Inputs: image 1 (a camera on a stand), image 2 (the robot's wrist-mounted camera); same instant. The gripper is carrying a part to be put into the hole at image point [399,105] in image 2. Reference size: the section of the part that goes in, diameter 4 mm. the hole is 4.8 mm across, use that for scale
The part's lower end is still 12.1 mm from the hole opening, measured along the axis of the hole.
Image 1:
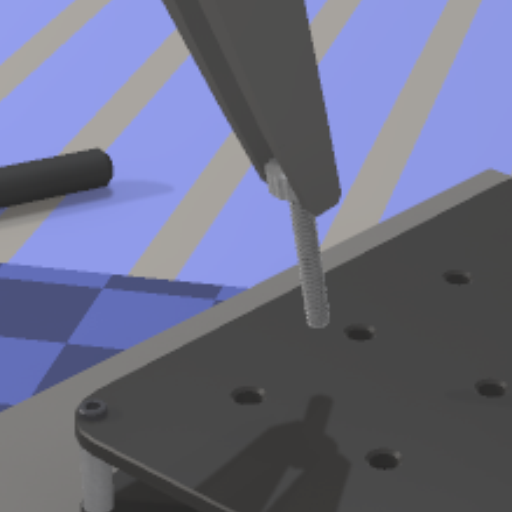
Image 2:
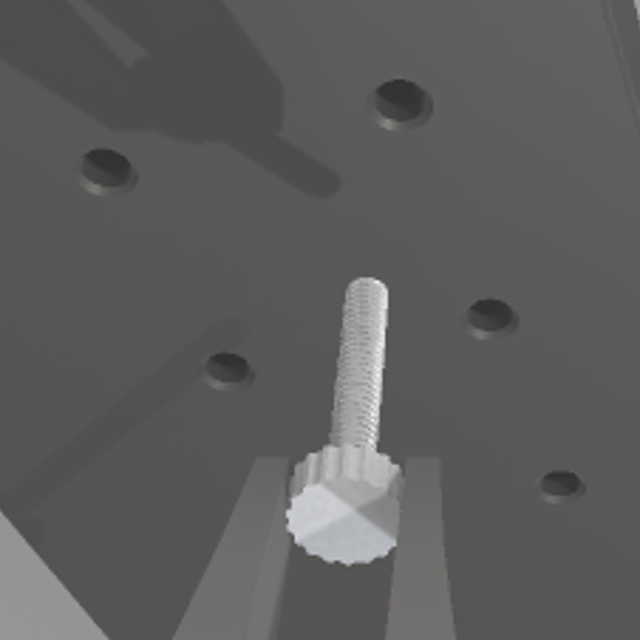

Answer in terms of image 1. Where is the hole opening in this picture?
(248, 395)

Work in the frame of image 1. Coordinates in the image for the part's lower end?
(318, 322)

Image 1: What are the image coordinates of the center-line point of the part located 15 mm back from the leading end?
(307, 246)

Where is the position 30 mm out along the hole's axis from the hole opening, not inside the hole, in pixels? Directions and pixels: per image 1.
(247, 235)

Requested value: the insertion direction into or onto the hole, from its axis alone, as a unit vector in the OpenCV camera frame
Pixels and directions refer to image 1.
[-0.06, 0.88, 0.48]

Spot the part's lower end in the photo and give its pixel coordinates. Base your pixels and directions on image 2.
(367, 293)

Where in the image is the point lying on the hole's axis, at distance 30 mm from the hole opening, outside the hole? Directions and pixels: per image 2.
(387, 350)

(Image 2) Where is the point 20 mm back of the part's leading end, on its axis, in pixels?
(354, 436)

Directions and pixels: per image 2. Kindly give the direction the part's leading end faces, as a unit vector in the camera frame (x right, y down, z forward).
[0.00, -0.68, 0.73]

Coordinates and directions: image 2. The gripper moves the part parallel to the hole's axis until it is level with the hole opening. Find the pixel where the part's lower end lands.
(372, 202)

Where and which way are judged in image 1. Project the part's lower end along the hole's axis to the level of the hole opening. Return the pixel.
(318, 384)

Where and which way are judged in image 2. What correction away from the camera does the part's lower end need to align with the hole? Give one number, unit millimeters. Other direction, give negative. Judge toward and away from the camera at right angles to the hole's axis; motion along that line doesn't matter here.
-12

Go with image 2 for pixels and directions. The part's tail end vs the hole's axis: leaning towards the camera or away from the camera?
Towards

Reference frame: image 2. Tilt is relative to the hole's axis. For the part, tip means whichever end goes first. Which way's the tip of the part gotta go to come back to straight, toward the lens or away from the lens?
Toward

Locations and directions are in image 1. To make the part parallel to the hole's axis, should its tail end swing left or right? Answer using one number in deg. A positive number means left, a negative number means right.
-8

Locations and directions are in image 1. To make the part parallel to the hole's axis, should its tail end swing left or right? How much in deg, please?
8° right
